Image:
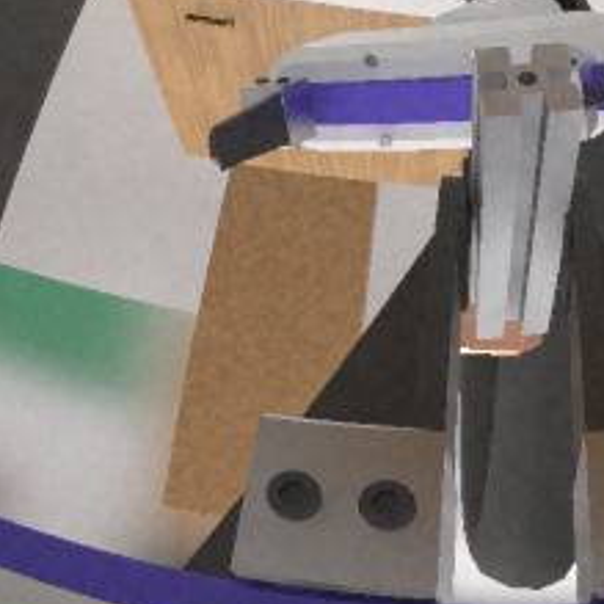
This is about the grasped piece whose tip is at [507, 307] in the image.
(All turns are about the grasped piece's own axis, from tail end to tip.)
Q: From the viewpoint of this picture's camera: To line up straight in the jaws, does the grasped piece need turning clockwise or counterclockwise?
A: clockwise

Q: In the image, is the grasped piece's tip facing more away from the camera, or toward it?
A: away

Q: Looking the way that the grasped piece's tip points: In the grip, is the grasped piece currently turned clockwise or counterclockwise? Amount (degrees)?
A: counterclockwise, 9°
